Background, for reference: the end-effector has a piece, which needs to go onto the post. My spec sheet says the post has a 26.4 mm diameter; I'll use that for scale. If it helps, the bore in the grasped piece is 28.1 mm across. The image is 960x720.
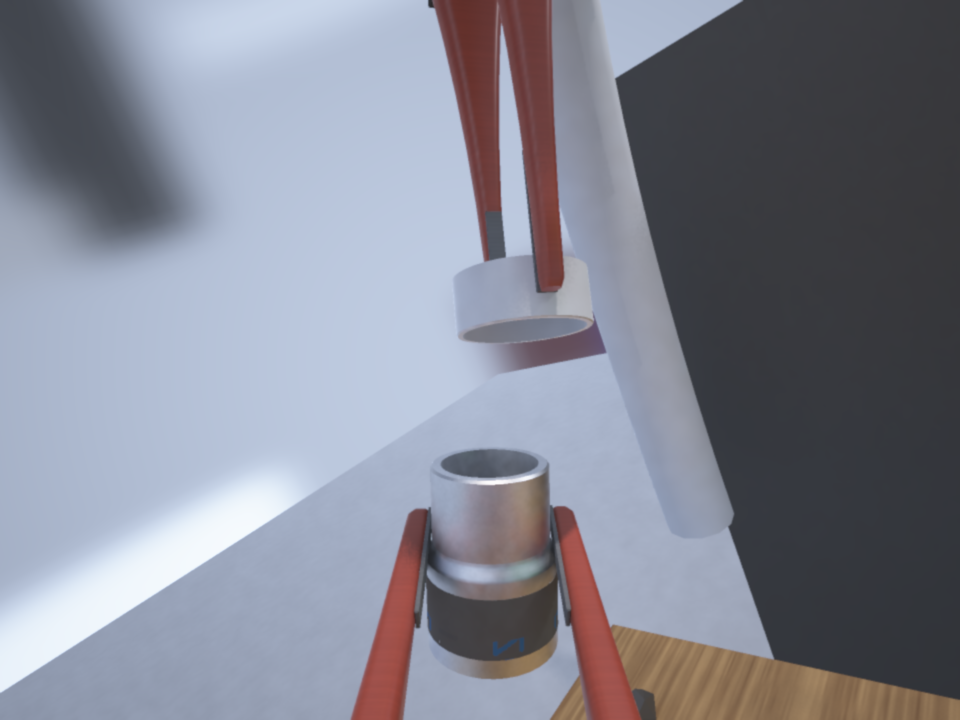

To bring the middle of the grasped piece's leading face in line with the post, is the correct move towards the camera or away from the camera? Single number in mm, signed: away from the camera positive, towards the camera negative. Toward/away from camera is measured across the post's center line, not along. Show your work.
Leading end at (524, 331), post at (489, 462)
Gap along the axis ≈ 28.4 mm
Pushed straight on, it lands at (526, 454)
Its miss has a component of 8.0 px away from the camera
Scale that way ≈ 1.26 px/mm
Offset = 8.0 / 1.26 = 6.3 mm
Final answer: -6.3
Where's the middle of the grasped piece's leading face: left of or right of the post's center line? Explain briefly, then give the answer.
Leading end at (524, 331), post at (489, 462)
Gap along the axis ≈ 28.4 mm
Pushed straight on, it lands at (526, 454)
Its miss has a component of 36.7 px right
Scale that way ≈ 4.42 px/mm
Offset = 36.7 / 4.42 = 8.3 mm
Final answer: Right
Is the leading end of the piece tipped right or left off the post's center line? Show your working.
Leading end at (524, 331)
10 mm back along its center line: (520, 288)
If it were straight, that would be at (523, 287)
The difference has a component of 3.3 px left
At about 4.42 px/mm, that's 3.3 / 4.42 = 0.7 mm
Its tail end leans asin(0.7 / 10) = 4° that way, so its leading end points right
Final answer: Right
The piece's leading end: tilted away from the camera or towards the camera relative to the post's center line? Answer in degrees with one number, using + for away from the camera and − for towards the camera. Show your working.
If it were straight, the piece would be seen about 87° from end-on
It's seen about 100° from end-on
Its tail end leans 100 - 87 = 13° away from the camera, so its leading end points towards the camera
Final answer: -13
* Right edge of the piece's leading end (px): (592, 325)
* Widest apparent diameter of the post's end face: 115 px
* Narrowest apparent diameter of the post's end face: 33 px
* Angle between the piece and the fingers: 0 degrees
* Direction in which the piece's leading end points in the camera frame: [0.09, 0.99, -0.13]
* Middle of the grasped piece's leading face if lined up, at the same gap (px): (486, 334)
